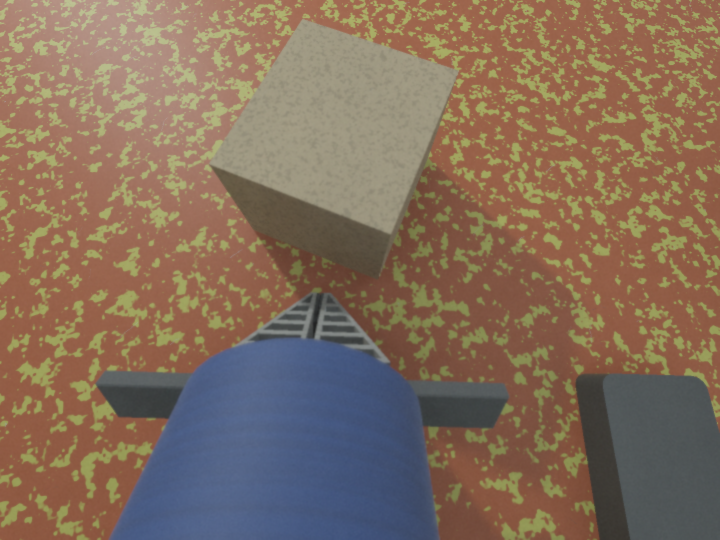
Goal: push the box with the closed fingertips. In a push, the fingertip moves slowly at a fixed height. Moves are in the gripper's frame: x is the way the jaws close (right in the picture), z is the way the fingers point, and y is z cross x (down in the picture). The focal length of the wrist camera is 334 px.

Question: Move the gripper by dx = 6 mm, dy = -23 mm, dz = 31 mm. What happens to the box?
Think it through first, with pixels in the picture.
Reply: The push goes from (321, 306) to (338, 229).
In the picture, it goes mostly up.
The center of mass is at (343, 160). Projected to the push's height, it's at (344, 180).
The push's line passes through the center of mass.
Pushing up, through the center of mass, slides it with almost no turn.
Answer: It slides along with almost no turn.
